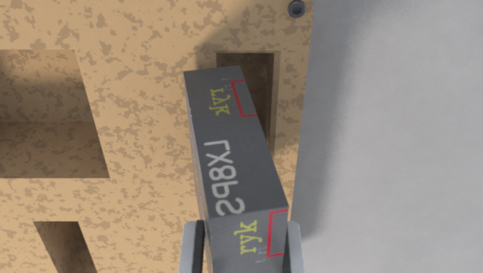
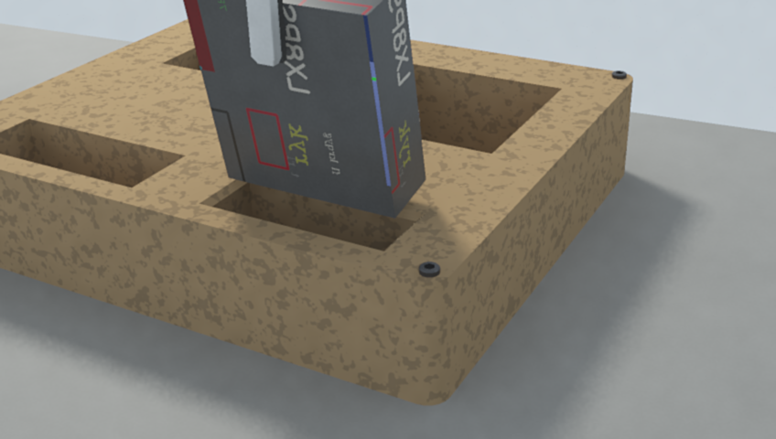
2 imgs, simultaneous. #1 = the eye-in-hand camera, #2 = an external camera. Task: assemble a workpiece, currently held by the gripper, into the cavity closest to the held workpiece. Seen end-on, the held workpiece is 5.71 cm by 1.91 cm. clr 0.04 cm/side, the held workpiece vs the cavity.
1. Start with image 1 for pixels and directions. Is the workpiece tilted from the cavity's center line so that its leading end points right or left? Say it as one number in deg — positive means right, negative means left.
-11.0
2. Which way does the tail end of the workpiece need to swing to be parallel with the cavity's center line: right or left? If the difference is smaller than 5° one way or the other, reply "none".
left
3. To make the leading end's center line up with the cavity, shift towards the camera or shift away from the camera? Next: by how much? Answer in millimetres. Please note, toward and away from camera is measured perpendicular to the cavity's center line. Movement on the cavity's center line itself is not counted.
towards, 2.2 mm
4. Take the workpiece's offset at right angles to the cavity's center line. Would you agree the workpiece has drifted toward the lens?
No
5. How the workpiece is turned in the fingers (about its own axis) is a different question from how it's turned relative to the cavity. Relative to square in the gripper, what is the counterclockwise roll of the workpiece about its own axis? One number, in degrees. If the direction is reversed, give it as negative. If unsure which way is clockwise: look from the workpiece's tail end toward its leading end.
0.0
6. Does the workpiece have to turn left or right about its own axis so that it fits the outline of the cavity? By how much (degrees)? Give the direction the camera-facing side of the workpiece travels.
0.0°
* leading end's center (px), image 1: (214, 132)
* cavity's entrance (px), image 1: (244, 121)
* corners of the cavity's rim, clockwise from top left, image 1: (215, 55), (274, 55), (268, 174), (220, 174)
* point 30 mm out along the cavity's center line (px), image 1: (245, 179)
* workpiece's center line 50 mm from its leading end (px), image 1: (240, 241)
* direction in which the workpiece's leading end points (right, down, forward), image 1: [-0.19, -0.65, 0.73]
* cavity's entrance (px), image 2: (310, 208)
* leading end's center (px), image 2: (325, 179)
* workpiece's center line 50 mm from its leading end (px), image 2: (297, 27)
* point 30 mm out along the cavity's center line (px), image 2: (304, 111)
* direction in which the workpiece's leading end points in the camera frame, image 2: [0.11, 0.79, 0.61]
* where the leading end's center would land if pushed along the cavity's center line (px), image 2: (326, 191)
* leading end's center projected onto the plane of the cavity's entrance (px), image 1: (215, 125)
